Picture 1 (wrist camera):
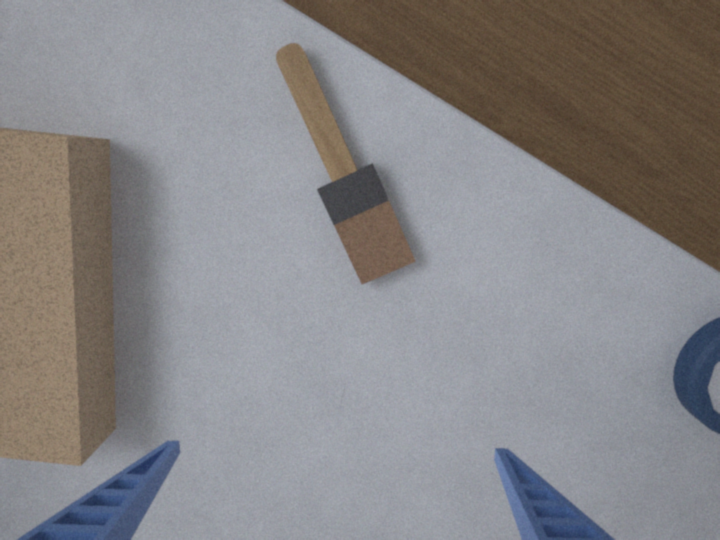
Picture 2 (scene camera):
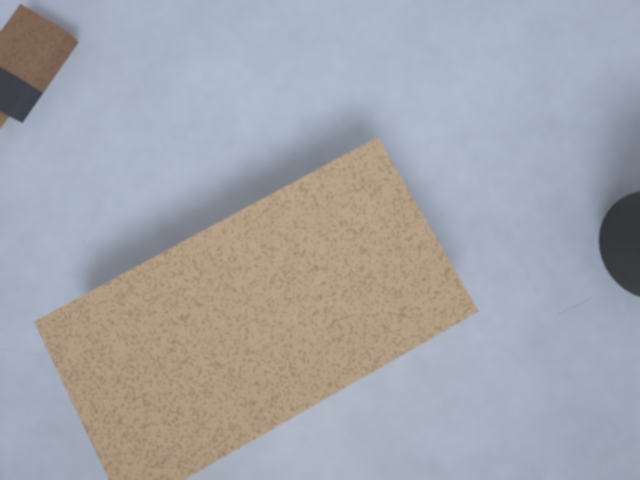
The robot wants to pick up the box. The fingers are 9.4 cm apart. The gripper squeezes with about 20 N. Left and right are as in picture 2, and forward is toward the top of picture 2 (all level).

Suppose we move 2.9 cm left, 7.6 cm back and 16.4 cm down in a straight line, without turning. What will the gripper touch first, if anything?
Nothing
